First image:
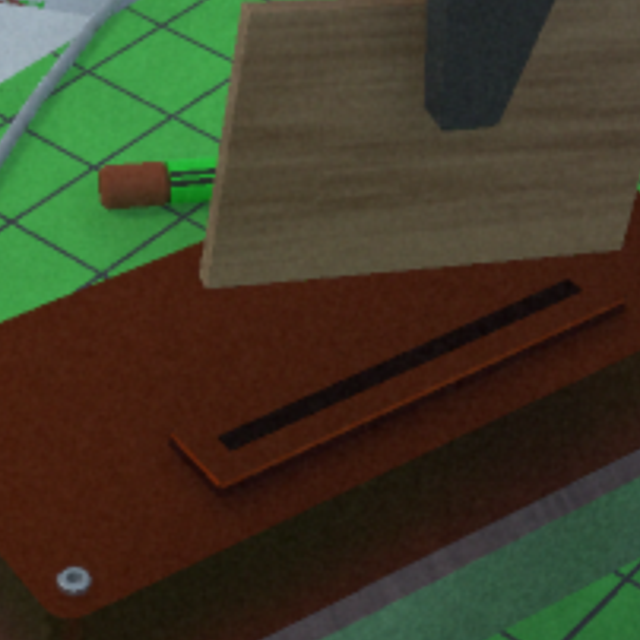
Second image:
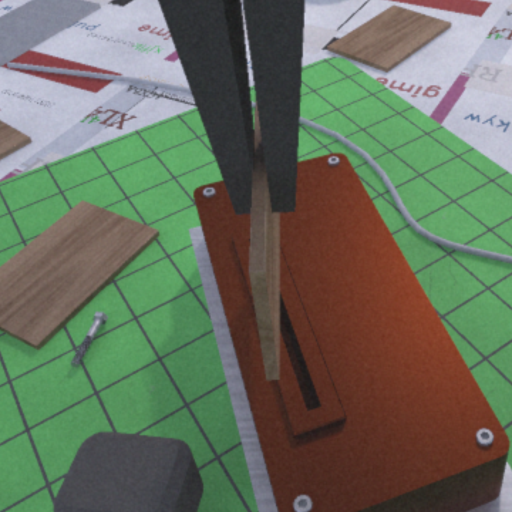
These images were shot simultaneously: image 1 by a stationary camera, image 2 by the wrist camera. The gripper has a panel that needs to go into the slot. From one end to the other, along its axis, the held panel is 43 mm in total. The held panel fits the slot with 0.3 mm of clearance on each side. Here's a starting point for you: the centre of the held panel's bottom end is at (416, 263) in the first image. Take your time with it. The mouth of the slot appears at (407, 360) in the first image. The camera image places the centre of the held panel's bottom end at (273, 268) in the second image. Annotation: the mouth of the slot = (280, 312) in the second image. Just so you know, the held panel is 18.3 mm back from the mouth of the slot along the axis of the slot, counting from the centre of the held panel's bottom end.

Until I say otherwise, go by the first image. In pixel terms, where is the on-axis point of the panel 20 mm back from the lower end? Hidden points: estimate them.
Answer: (441, 144)
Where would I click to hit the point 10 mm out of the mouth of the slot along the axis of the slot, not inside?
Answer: (412, 308)
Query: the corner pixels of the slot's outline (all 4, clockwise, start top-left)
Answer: (215, 436), (568, 277), (584, 291), (230, 452)
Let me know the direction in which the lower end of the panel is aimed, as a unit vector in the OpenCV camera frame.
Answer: [-0.15, 0.83, 0.53]
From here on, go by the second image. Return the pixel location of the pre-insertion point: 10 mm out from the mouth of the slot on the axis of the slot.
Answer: (276, 289)
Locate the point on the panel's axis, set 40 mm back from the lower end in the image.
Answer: (261, 162)
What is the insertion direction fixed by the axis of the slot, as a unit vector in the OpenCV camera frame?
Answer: [0.04, 0.76, 0.64]
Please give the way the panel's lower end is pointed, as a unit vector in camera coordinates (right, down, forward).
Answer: [-0.02, 0.68, 0.73]
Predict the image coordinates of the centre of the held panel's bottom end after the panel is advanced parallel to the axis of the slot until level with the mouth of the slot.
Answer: (281, 312)
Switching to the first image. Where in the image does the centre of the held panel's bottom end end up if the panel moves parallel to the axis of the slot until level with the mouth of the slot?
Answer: (406, 360)
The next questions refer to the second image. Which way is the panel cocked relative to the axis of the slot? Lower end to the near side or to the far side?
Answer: Far side
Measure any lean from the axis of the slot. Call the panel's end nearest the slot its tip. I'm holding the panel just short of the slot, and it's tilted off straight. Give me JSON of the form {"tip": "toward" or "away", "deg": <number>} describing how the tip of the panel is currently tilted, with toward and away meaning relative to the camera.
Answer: {"tip": "away", "deg": 8}
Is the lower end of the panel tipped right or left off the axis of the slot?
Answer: Left
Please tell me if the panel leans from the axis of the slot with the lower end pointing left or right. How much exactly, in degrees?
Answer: Left, 2°
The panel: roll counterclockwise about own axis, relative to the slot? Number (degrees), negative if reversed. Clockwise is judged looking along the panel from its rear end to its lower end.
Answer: -15
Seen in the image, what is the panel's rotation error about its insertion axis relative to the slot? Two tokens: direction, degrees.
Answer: clockwise 15
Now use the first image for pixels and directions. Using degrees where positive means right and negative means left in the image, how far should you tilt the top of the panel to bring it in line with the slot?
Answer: -5°
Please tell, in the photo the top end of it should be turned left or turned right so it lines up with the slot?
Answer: left
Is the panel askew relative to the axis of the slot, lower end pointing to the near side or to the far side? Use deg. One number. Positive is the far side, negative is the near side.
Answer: -6
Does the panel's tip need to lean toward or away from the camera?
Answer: It needs to lean away from the camera.
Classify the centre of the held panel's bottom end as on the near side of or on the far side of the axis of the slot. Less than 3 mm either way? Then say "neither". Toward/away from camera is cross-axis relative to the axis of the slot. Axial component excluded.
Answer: neither
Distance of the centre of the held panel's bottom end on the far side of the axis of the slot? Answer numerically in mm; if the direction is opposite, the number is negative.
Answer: 0.1
